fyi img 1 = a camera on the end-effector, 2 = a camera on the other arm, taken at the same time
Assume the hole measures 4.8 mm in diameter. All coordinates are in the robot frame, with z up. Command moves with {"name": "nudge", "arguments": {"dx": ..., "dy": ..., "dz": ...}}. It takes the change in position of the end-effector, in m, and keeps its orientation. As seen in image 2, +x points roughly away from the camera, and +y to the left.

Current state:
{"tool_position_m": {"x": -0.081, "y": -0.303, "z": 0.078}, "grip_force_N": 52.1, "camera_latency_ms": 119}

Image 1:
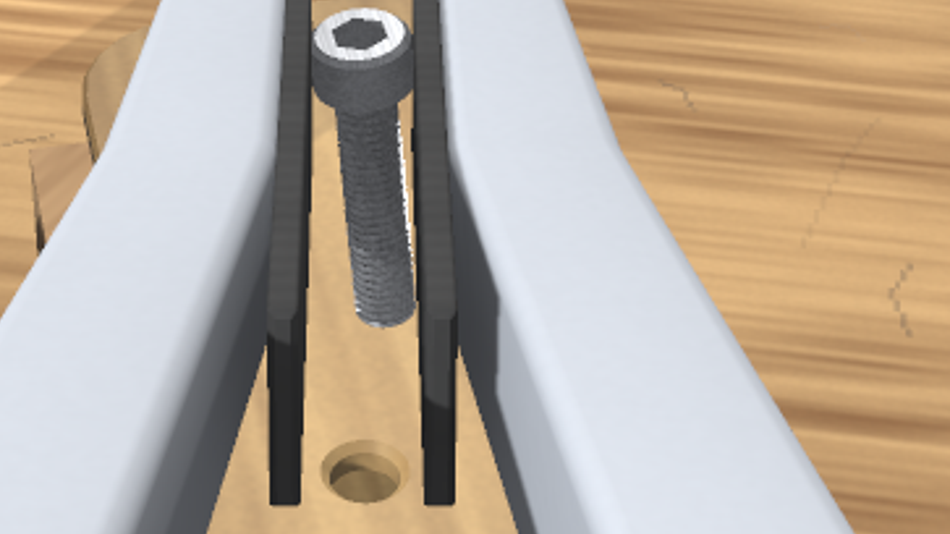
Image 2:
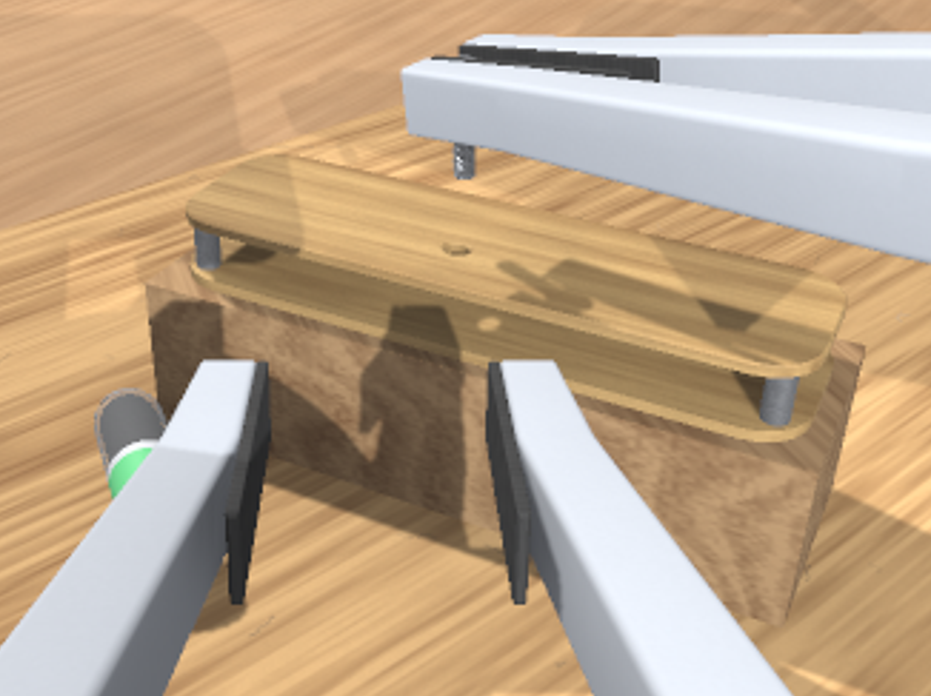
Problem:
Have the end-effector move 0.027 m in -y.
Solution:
{"name": "nudge", "arguments": {"dx": 0.000, "dy": -0.027, "dz": 0.000}}
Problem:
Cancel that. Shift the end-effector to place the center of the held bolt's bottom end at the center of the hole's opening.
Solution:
{"name": "nudge", "arguments": {"dx": -0.001, "dy": 0.001, "dz": -0.014}}
